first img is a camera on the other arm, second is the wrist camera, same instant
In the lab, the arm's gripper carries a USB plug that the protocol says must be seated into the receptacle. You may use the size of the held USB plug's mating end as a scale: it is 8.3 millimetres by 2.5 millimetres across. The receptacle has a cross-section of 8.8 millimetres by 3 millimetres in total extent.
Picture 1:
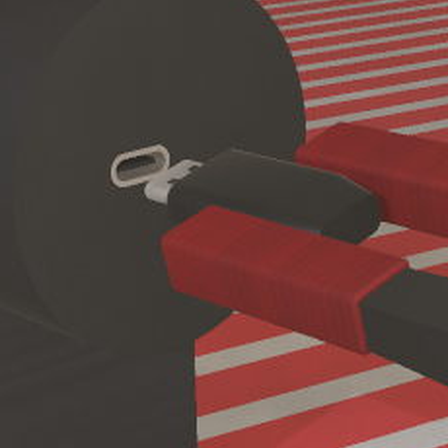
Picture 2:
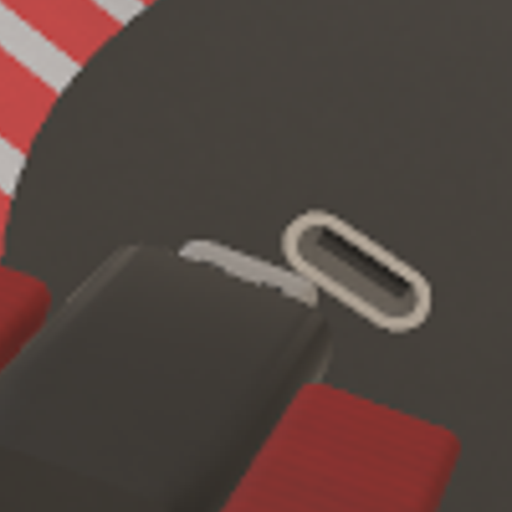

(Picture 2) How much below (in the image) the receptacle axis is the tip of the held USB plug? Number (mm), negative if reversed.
-4.3
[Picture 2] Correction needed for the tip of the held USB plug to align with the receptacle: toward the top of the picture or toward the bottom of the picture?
down
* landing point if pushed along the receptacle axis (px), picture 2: [301, 209]
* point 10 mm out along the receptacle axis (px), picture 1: [189, 179]
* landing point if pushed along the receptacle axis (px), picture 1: [110, 163]
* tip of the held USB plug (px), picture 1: [167, 178]
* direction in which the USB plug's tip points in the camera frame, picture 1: [-0.64, -0.26, 0.72]
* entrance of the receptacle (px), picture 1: [140, 166]
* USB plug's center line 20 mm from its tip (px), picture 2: [142, 415]
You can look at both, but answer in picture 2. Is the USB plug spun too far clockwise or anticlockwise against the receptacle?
anticlockwise
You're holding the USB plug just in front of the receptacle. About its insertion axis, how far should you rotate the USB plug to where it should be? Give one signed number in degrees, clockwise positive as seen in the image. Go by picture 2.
+15°
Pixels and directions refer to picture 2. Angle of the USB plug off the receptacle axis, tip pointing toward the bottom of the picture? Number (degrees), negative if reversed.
0
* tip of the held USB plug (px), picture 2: [250, 275]
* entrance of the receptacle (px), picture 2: [358, 271]
